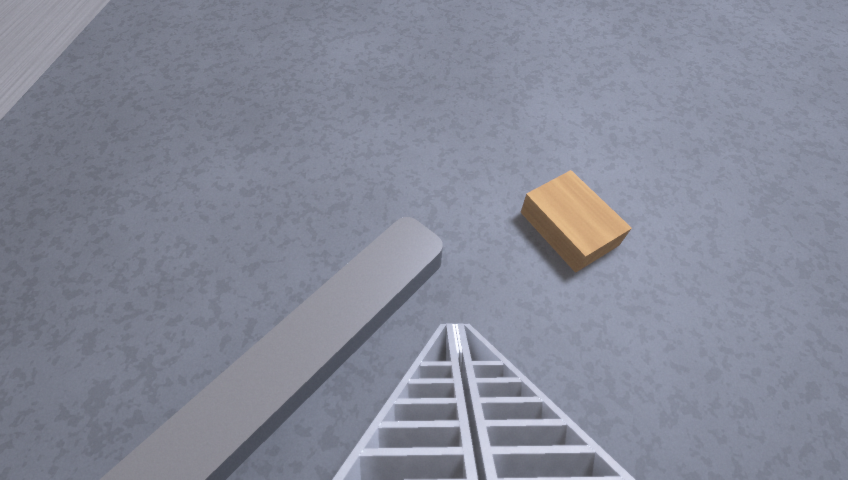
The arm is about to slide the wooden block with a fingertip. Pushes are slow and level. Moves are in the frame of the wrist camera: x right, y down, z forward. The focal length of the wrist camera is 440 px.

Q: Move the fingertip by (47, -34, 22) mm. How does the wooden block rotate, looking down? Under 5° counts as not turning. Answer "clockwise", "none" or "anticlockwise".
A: anticlockwise

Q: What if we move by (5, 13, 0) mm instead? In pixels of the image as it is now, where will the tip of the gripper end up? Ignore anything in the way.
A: (471, 384)
